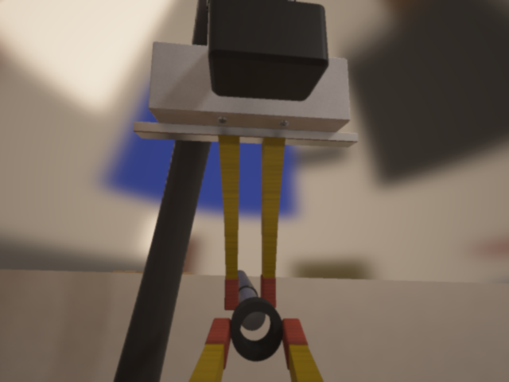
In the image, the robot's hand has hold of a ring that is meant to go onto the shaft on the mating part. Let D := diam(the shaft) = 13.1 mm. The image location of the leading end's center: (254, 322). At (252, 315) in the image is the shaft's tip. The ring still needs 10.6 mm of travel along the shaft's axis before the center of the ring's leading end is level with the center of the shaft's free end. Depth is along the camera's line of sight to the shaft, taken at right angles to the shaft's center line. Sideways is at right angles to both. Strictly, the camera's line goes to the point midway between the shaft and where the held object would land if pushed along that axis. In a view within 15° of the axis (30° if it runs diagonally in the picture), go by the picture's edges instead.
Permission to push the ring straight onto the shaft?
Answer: Yes. It's lined up and straight, so slide it straight on.
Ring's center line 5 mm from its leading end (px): (256, 326)
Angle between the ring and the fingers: 15 deg
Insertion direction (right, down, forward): [-0.11, 0.26, 0.96]
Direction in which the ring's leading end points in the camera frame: [-0.11, 0.26, 0.96]
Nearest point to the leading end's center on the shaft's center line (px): (254, 322)
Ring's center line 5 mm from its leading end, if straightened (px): (256, 326)
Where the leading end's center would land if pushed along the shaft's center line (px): (252, 315)
